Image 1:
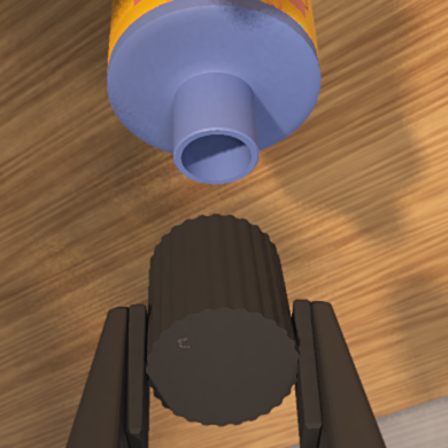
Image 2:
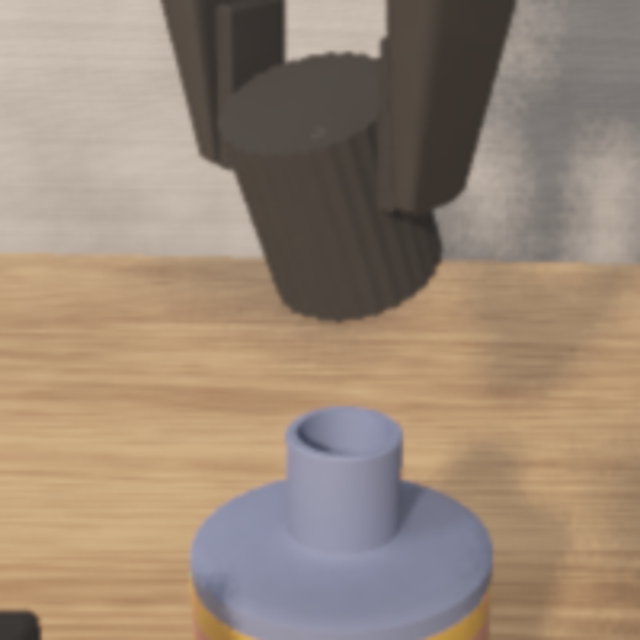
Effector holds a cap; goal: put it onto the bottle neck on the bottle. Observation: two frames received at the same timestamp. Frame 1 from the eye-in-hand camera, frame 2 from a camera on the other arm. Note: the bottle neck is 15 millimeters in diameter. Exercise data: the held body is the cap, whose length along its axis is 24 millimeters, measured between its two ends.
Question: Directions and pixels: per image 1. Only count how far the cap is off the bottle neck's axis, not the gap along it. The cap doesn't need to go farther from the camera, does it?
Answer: No, it doesn't.
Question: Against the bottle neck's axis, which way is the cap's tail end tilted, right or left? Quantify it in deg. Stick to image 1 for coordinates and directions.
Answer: right, 1.8°
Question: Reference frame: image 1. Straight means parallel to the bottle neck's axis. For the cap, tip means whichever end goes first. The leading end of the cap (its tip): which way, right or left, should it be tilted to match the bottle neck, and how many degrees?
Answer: Right, 1.8°
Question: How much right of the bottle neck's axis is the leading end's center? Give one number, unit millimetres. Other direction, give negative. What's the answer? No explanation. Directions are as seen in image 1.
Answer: -0.8
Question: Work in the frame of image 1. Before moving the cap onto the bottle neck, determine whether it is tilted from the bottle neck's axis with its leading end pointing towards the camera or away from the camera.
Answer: away
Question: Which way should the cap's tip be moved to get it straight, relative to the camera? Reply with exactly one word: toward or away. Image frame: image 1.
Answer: toward
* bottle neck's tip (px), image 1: (216, 158)
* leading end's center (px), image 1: (215, 270)
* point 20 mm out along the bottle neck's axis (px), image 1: (219, 252)
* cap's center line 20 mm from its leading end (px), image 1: (221, 350)
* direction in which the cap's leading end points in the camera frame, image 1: [-0.03, -0.49, 0.87]
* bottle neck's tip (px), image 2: (344, 431)
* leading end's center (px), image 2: (359, 265)
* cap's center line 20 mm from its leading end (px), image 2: (317, 130)
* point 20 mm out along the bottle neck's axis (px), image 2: (346, 285)
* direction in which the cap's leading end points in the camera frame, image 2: [0.19, 0.75, 0.63]
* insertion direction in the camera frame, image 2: [-0.04, 0.92, 0.39]
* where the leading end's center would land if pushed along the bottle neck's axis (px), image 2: (357, 428)
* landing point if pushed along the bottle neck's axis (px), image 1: (211, 164)
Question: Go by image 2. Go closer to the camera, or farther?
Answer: Closer.
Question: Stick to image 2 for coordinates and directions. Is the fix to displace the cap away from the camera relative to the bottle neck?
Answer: No
